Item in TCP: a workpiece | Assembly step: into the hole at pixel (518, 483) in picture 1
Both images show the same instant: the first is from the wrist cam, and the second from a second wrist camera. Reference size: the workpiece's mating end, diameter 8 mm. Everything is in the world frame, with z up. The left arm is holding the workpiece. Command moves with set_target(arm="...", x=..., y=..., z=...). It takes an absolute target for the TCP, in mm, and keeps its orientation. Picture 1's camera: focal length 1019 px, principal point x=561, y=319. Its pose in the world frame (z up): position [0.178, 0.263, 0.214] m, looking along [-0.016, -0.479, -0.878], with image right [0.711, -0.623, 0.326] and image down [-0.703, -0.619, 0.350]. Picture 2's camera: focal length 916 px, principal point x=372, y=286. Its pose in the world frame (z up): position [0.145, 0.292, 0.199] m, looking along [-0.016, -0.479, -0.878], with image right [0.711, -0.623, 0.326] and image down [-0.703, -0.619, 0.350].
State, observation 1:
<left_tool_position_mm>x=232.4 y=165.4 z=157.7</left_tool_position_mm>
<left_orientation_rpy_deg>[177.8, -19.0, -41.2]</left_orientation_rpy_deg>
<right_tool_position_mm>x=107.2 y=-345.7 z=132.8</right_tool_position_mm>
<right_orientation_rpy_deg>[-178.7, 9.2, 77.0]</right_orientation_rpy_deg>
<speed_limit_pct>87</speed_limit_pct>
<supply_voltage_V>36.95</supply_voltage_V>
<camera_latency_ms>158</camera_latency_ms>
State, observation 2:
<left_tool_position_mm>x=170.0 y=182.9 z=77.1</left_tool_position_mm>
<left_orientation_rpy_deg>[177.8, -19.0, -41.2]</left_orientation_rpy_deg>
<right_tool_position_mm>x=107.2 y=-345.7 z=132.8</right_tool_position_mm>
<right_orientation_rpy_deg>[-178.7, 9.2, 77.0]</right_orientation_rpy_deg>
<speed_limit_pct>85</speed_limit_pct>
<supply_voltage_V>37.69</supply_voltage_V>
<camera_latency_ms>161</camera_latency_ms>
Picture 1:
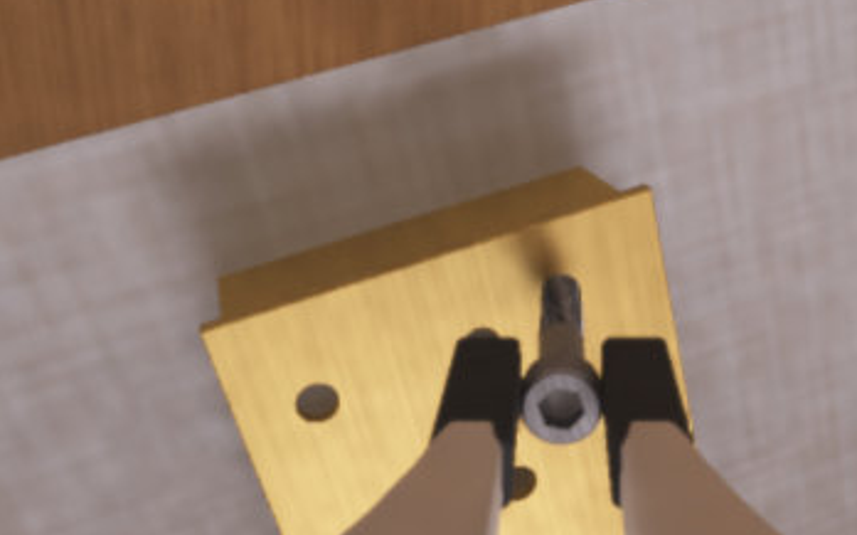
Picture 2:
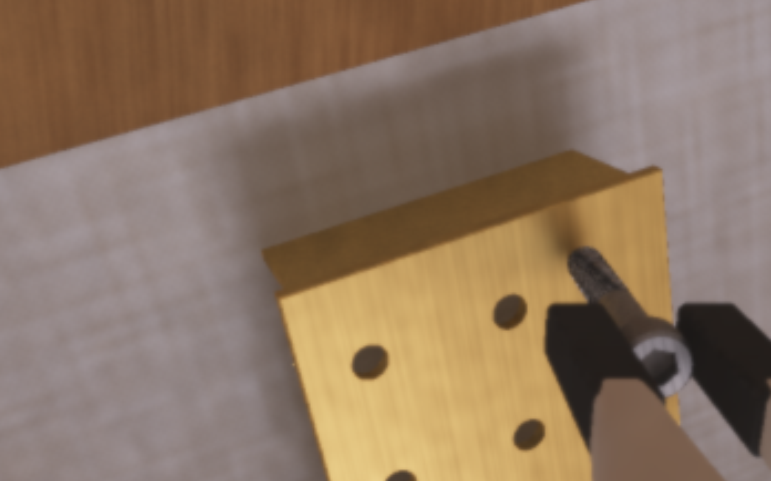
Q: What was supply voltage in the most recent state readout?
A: 37.69 V
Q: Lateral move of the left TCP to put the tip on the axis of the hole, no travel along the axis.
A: set_target(arm="left", x=135.0, y=155.7, z=77.1)
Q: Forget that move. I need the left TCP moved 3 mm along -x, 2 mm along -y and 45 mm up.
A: set_target(arm="left", x=167.0, y=180.9, z=122.1)
